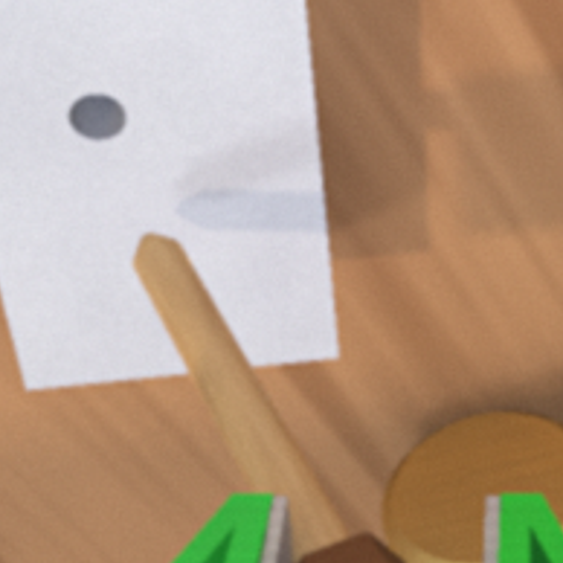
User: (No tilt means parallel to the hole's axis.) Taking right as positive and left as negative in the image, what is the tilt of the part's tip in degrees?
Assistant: -18°

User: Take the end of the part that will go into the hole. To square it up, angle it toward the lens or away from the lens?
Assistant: Toward the lens

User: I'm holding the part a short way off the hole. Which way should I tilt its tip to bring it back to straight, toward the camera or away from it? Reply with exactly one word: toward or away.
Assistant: toward

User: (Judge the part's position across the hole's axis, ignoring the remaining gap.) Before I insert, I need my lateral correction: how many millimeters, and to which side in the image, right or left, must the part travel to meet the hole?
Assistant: 6 mm, left

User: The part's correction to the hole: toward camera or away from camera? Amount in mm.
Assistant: Toward camera, 11 mm.

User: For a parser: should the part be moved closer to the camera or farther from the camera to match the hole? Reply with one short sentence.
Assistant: It should be moved closer to the camera.

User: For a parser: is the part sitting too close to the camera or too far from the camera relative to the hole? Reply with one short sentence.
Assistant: It is too far from the camera.
